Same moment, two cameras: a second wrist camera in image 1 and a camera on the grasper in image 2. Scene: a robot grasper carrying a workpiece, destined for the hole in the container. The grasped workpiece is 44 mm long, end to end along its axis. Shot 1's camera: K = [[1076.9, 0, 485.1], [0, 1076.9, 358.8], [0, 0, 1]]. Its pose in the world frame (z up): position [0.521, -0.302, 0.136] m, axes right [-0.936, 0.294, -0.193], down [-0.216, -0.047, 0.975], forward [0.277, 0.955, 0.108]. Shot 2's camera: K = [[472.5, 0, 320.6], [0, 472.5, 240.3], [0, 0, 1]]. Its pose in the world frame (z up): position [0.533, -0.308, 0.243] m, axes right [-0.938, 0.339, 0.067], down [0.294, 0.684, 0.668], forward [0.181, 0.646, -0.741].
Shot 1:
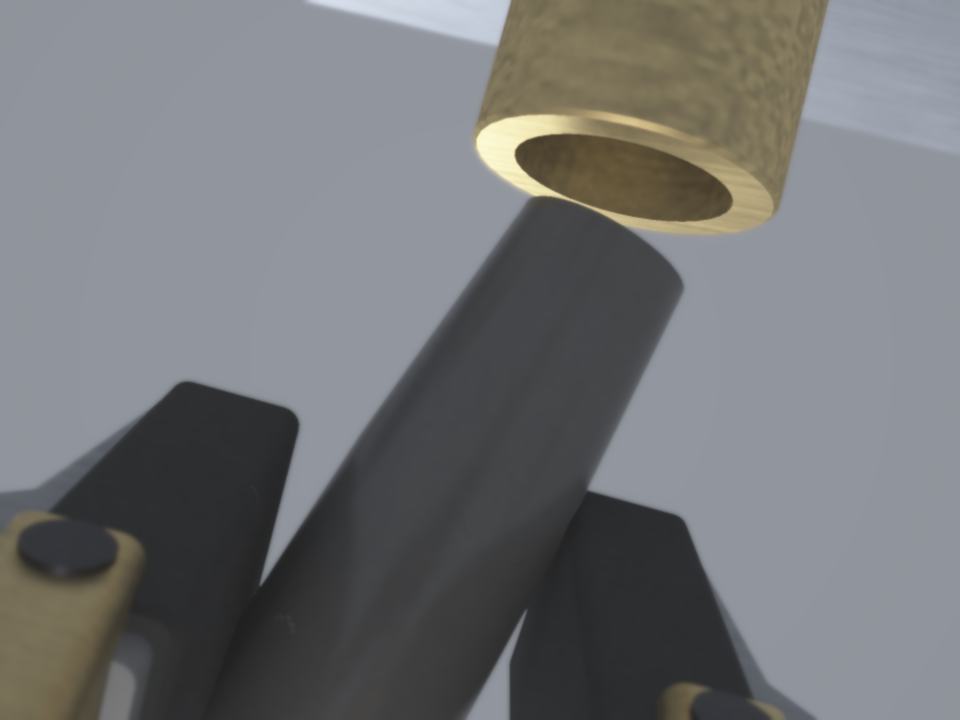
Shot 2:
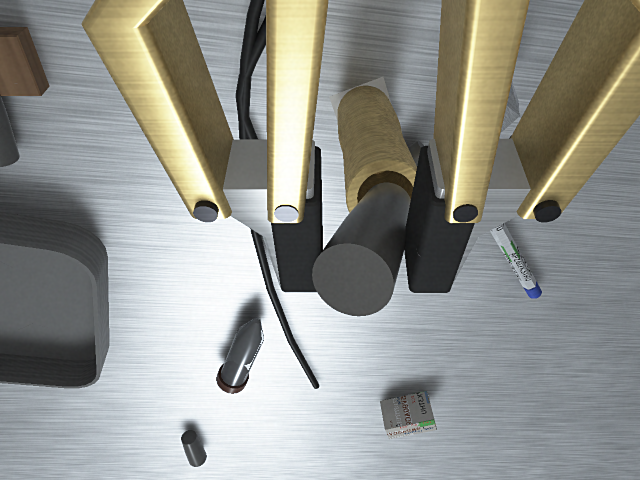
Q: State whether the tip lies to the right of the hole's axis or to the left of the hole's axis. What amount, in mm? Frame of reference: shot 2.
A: 0 mm

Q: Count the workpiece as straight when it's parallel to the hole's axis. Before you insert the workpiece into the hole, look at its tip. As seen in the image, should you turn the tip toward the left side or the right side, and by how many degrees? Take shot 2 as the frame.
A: The left side, 15 degrees

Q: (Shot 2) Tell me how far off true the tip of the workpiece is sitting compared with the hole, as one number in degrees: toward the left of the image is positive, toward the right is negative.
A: -15°

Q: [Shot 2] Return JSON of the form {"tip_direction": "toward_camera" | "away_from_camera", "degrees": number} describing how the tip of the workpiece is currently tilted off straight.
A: {"tip_direction": "away_from_camera", "degrees": 6}

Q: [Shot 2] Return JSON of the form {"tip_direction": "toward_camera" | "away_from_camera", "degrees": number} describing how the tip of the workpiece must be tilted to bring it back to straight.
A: {"tip_direction": "toward_camera", "degrees": 6}
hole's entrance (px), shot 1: x=621, y=181
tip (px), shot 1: x=603, y=249
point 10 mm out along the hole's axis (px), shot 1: x=589, y=303
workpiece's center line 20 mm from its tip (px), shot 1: x=469, y=473
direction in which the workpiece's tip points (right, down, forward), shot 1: [0.51, -0.84, 0.17]
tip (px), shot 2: x=387, y=205
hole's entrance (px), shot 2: x=385, y=197
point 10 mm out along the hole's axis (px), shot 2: x=389, y=211
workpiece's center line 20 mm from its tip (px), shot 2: x=374, y=234
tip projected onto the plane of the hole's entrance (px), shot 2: x=385, y=197
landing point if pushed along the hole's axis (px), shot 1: x=621, y=180
